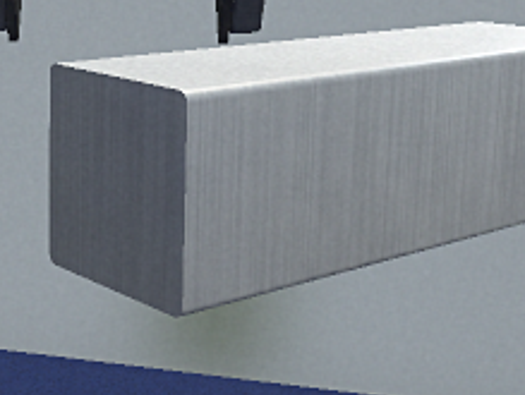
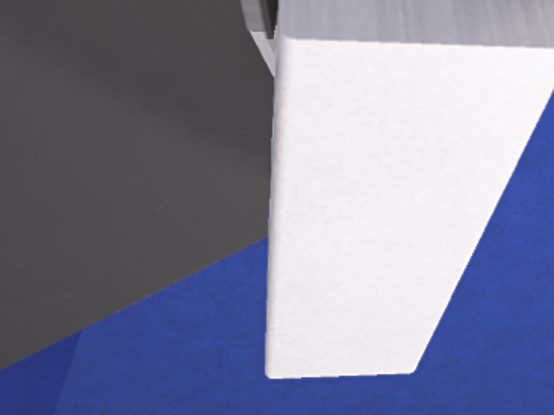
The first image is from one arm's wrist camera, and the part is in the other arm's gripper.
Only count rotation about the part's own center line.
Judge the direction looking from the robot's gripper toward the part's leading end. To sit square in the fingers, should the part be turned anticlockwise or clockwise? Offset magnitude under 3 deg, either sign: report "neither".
clockwise
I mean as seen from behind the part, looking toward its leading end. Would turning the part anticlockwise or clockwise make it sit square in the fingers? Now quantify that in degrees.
clockwise, 6 deg
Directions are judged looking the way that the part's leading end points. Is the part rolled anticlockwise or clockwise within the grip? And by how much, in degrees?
anticlockwise, 6 deg
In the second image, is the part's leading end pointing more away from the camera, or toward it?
away
